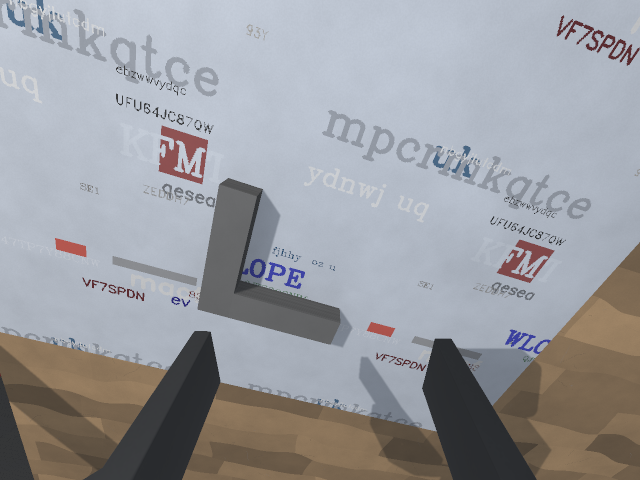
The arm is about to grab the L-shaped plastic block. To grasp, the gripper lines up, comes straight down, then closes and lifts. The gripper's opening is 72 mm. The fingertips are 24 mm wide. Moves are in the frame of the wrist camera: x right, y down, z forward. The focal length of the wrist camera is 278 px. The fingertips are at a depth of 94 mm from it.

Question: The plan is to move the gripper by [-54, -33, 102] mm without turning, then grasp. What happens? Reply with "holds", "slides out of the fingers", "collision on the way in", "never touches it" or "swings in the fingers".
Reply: holds

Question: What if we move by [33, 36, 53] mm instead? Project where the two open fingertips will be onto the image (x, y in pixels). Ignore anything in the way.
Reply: [315, 383] and [451, 388]

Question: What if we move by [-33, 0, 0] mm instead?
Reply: [120, 358] and [331, 364]
